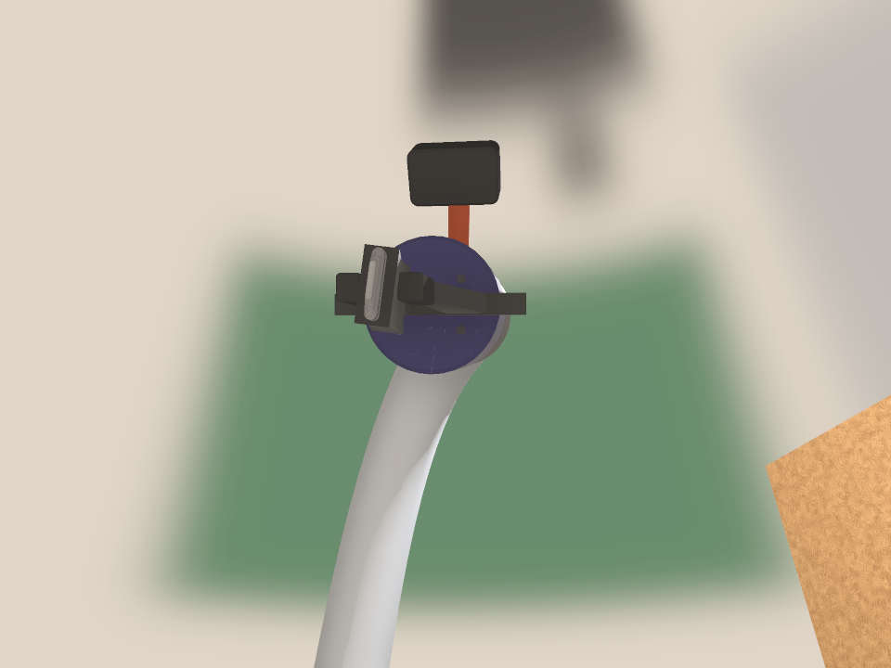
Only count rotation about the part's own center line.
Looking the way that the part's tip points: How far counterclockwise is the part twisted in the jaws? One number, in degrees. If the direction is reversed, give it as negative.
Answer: 7

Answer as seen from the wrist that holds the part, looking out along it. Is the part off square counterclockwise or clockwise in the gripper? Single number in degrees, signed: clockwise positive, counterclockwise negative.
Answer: -7

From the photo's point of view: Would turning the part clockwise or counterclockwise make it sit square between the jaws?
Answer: Counterclockwise
